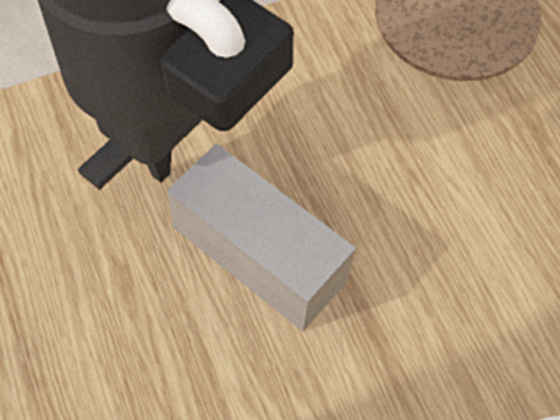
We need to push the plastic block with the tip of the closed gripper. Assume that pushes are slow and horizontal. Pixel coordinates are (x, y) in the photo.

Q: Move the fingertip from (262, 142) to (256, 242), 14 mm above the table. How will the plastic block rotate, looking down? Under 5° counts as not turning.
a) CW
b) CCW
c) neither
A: b
